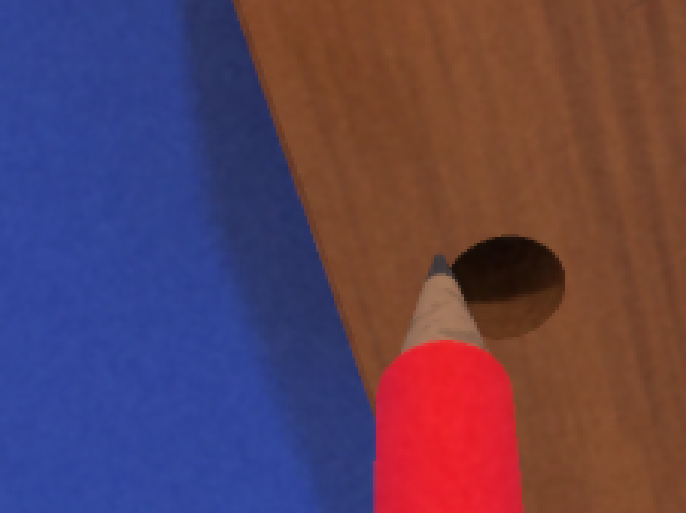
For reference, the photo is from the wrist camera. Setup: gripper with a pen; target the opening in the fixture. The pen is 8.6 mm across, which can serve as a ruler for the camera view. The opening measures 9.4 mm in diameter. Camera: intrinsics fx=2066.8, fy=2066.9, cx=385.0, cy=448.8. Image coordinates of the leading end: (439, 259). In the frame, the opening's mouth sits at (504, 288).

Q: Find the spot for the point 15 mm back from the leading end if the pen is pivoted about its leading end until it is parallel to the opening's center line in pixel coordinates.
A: (468, 381)
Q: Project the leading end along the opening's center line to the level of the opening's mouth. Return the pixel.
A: (426, 203)
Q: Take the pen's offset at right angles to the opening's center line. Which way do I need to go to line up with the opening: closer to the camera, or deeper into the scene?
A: Deeper into the scene.
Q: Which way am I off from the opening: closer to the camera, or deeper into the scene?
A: Closer to the camera.
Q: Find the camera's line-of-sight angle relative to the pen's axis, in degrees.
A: 27
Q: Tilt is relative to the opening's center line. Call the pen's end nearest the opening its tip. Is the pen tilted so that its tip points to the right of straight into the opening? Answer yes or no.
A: yes
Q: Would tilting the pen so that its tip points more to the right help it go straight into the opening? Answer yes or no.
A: no
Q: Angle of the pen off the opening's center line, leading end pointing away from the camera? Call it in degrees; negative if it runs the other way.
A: +6
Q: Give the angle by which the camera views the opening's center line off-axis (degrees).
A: 34
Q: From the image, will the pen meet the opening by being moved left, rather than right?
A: No
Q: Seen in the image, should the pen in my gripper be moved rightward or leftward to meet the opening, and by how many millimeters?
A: Rightward, 4.1 mm
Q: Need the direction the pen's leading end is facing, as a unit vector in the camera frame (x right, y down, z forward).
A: [0.01, -0.54, 0.84]
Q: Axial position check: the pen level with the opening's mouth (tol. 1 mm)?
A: no
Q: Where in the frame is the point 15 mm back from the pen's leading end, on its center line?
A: (443, 366)
